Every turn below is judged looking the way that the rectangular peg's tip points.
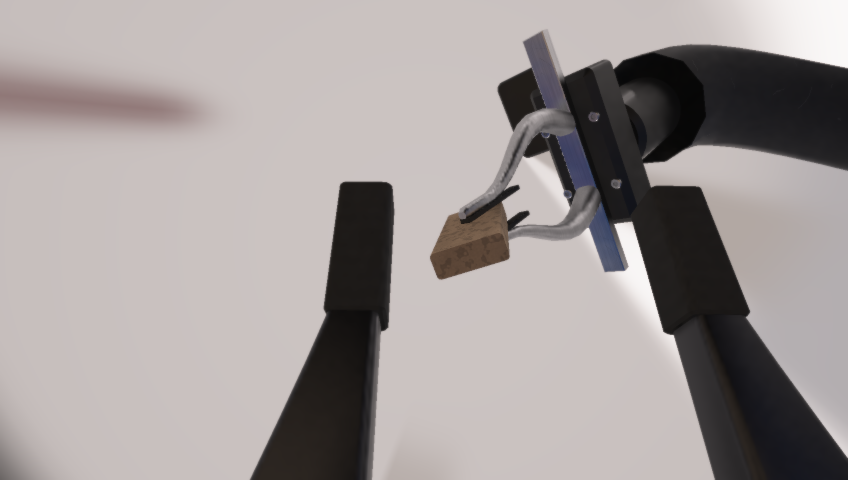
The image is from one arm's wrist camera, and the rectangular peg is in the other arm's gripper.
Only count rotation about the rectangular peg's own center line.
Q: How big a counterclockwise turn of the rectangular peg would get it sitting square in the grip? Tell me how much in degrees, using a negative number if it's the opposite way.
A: -3

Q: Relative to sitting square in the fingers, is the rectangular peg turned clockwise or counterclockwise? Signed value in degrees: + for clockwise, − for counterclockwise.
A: -3
